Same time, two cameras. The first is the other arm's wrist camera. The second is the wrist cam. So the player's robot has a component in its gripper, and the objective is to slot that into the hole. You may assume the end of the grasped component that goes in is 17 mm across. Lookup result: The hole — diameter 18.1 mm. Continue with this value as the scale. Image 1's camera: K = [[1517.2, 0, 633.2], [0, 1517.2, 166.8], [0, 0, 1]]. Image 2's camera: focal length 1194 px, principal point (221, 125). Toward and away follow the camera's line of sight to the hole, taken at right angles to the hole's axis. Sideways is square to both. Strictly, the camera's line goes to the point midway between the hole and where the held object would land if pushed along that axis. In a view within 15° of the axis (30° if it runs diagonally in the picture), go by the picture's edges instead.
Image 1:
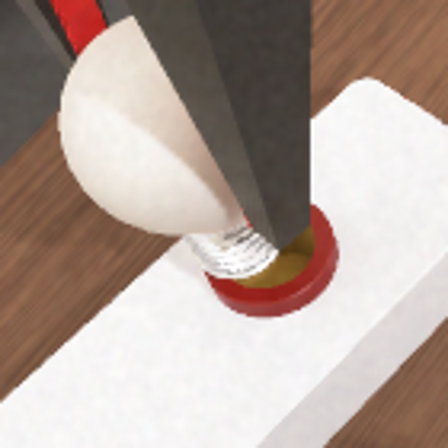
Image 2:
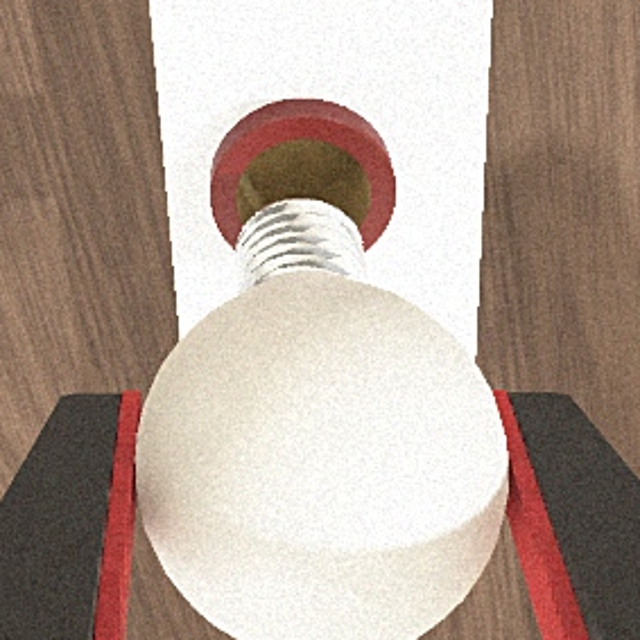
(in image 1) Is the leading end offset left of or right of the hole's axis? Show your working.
Leading end at (240, 242), hole at (267, 247)
Gap along the axis ≈ 6.0 mm
Pushed straight in, it lands at (247, 259)
Its miss has a component of 23.2 px left
Scale that way ≈ 5.41 px/mm
Offset = 23.2 / 5.41 = 4.3 mm
Answer: left

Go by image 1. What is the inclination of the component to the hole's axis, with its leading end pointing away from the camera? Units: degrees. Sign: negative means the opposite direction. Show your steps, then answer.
Leading end at (240, 242)
50 mm back along its center line: (160, 80)
If it were straight, that would be at (164, 77)
The difference has a component of 1.3 px closer to the camera
At about 4.75 px/mm, that's 1.3 / 4.75 = 0.3 mm
Its back end leans asin(0.3 / 50) = 0° that way
Answer: 0

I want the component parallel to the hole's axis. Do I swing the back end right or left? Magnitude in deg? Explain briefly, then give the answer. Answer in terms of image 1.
Leading end at (240, 242)
50 mm back along its center line: (160, 80)
If it were straight, that would be at (164, 77)
The difference has a component of 4.9 px left
At about 6.49 px/mm, that's 4.9 / 6.49 = 0.8 mm
Its back end leans asin(0.8 / 50) = 1° that way, so its leading end points right
Answer: right, 1 degree

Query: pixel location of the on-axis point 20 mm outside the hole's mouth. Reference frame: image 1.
(242, 189)

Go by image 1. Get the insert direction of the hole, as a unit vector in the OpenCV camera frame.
[0.03, 0.57, 0.82]

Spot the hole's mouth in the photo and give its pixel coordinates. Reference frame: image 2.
(303, 198)

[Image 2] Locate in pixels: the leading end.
(298, 249)

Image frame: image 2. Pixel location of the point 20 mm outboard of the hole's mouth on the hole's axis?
(313, 283)

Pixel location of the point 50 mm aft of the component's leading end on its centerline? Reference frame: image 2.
(327, 545)

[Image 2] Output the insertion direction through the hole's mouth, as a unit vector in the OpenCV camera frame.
[0.00, -0.45, 0.89]

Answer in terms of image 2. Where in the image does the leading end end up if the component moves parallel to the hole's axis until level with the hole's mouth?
(295, 225)

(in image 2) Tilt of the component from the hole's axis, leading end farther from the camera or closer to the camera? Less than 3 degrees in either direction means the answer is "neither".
neither
